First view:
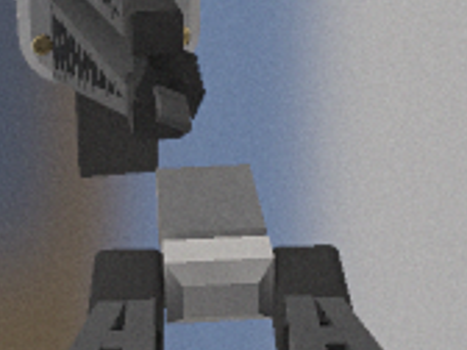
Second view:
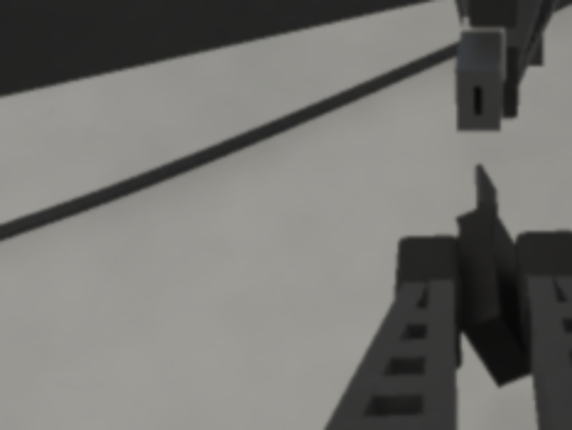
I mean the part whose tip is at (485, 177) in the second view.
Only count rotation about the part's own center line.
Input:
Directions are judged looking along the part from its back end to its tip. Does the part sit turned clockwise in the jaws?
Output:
no
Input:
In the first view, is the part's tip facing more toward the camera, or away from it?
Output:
toward
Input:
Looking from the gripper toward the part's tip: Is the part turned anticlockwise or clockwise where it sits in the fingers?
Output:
anticlockwise
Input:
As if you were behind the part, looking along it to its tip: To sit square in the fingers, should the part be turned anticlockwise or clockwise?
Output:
clockwise
